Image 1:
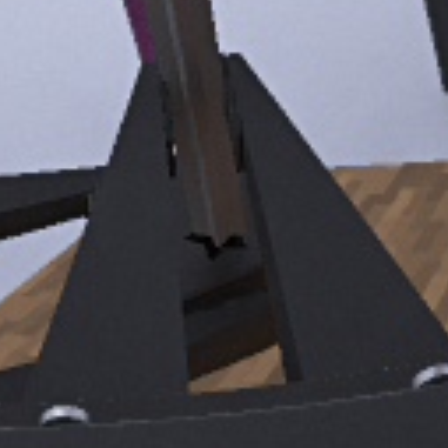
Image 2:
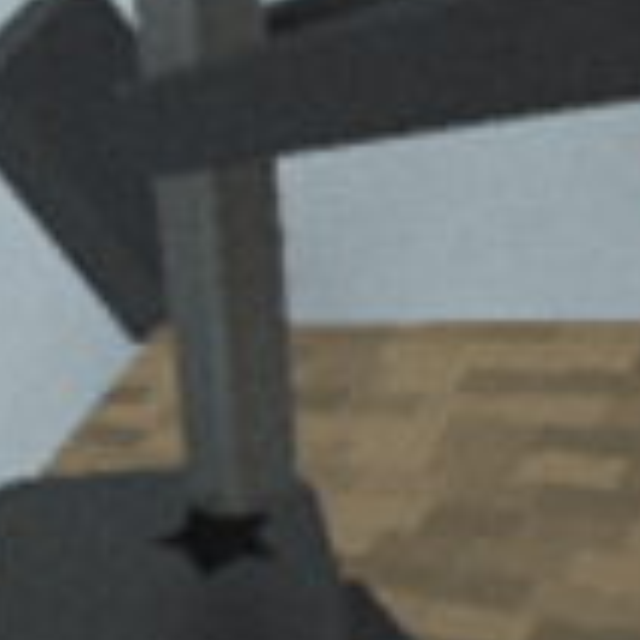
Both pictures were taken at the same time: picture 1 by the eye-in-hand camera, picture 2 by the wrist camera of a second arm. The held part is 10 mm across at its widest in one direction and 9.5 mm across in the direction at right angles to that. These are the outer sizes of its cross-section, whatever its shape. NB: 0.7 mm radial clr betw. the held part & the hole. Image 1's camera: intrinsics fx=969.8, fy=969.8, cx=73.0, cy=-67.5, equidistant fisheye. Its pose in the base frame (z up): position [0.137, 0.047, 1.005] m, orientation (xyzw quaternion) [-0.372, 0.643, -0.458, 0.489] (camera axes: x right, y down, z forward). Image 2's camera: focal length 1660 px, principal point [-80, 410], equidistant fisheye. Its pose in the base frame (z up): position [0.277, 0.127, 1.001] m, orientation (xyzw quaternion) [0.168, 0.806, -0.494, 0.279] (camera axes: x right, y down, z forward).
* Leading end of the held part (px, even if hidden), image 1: [221, 227]
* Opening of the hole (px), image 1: [218, 234]
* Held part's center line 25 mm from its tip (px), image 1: [206, 143]
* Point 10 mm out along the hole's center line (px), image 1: [216, 205]
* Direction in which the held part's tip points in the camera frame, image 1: [0.21, 0.79, 0.57]
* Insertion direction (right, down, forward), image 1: [0.15, 0.78, 0.61]
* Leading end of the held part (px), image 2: [243, 486]
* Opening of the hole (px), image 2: [218, 537]
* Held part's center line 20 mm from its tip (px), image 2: [228, 291]
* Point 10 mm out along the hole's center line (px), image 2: [217, 443]
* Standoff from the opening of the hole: 5.5 mm
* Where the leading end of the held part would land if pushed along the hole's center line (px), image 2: [243, 536]
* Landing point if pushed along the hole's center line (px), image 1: [222, 243]

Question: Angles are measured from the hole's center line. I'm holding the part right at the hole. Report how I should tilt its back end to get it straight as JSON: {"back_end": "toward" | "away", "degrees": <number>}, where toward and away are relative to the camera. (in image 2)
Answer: {"back_end": "away", "degrees": 3}

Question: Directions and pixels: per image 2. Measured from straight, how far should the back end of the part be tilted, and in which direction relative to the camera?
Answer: 3°, away from the camera

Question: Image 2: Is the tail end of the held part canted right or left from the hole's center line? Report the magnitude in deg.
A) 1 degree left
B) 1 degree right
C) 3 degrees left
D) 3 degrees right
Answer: C

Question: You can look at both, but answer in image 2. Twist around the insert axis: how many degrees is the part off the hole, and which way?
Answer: 8°, counterclockwise

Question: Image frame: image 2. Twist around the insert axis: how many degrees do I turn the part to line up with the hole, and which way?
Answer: 8°, clockwise
